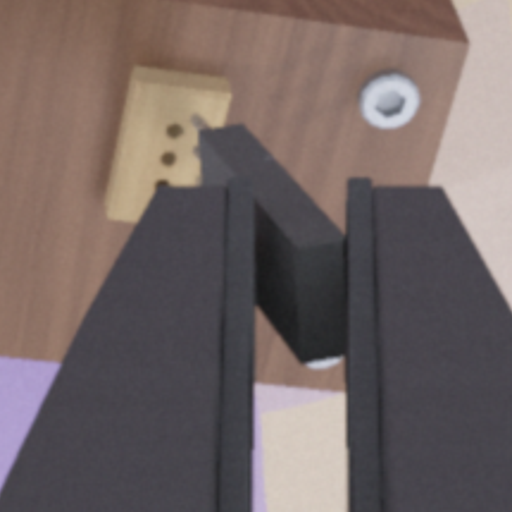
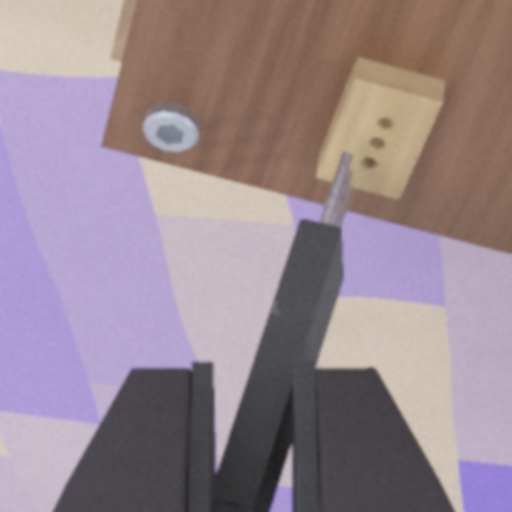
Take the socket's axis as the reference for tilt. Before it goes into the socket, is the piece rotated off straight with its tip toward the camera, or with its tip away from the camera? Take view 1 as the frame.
It's rotated with its tip away from the camera.
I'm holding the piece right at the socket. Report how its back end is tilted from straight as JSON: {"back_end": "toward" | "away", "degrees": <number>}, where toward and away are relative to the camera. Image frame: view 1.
{"back_end": "toward", "degrees": 11}
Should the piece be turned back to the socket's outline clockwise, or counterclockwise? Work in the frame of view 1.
clockwise
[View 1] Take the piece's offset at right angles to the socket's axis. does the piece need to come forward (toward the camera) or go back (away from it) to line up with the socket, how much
back, 1.4 mm
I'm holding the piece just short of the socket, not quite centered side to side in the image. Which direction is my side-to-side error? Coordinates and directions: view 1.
Rightward.
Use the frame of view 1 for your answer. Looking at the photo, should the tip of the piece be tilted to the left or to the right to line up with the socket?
To the right.
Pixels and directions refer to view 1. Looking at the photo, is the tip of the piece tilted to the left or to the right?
To the left.
